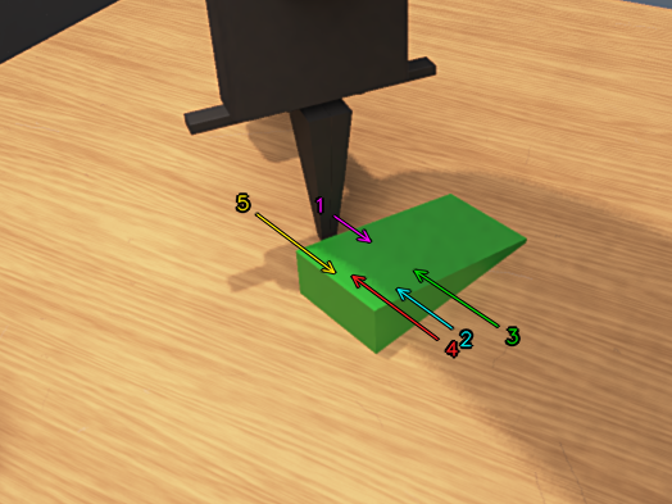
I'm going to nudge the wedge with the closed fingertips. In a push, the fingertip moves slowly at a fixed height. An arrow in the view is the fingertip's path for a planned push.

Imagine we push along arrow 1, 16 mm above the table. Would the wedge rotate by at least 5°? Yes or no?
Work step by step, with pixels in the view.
The push goes from (334, 216) to (369, 240).
In the view, it goes mostly right.
The center of mass is at (397, 267). Projected to the push's height, it's at (396, 257).
The push's line passes through the center of mass.
Pushing right, through the center of mass, slides it with almost no turn.
Answer: No
